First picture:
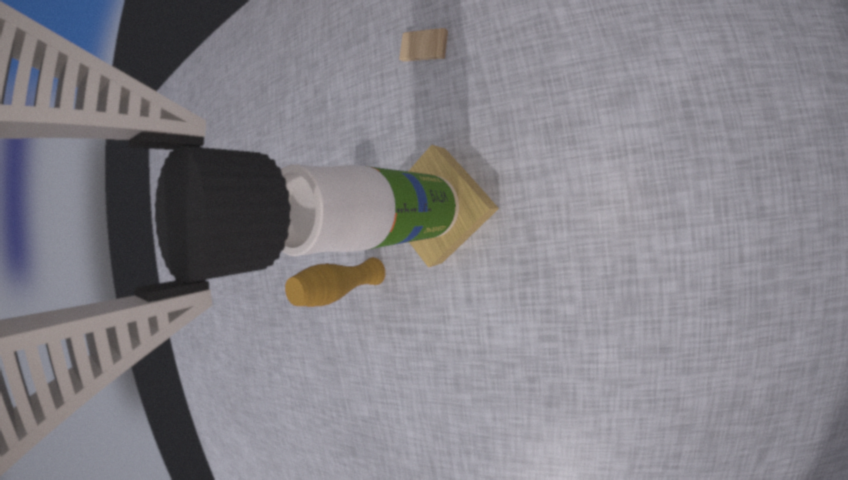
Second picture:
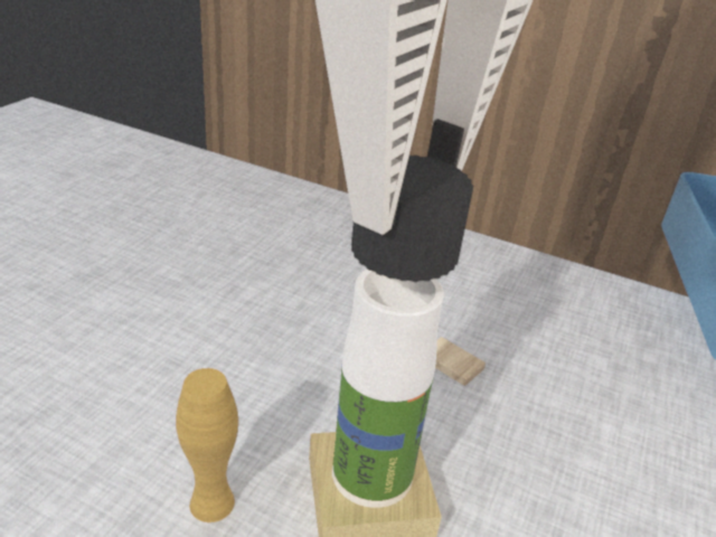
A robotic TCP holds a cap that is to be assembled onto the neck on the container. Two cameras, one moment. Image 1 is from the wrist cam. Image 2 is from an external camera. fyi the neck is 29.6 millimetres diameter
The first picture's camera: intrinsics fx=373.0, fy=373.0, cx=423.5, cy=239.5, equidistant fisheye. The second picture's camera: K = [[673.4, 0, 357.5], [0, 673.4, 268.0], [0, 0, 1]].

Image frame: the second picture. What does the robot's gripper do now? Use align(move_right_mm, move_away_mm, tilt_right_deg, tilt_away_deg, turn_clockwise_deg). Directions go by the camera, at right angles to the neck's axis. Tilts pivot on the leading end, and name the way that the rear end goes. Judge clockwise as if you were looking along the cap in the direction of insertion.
align(0.0, -0.2, 0, 0, 0)
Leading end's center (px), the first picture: [254, 211]
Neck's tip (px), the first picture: [289, 210]
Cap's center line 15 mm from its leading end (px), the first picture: [210, 213]
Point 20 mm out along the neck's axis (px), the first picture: [237, 212]
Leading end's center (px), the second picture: [404, 250]
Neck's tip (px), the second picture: [399, 286]
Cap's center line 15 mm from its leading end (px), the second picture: [411, 209]
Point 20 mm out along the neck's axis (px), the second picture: [407, 235]
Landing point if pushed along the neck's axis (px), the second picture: [399, 286]
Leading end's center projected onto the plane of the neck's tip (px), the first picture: [289, 209]
